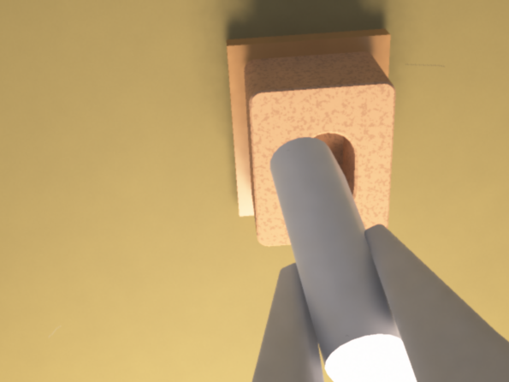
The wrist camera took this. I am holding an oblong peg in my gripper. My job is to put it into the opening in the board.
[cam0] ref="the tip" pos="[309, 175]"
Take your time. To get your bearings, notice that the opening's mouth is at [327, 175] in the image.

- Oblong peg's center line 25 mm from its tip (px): [328, 233]
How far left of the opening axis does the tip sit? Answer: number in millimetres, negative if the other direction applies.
+6.0
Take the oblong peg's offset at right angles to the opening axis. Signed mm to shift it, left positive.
-6.0 mm
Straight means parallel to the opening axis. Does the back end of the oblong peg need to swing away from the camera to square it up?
No
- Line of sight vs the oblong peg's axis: 44°
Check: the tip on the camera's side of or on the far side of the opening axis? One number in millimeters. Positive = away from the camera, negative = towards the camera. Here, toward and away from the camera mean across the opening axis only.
-24.1
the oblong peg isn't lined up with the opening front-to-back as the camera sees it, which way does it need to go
back, away from the camera
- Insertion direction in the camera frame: [-0.07, -0.50, 0.86]
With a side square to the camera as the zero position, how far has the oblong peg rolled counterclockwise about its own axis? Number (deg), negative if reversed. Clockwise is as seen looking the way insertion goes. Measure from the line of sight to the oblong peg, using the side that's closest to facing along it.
+9
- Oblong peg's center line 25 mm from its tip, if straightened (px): [321, 216]
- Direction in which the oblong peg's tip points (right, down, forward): [-0.17, -0.69, 0.70]
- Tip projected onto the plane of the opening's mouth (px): [294, 125]
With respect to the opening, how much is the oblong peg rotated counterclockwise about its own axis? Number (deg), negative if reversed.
+25
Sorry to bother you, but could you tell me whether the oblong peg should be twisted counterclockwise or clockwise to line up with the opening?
Clockwise
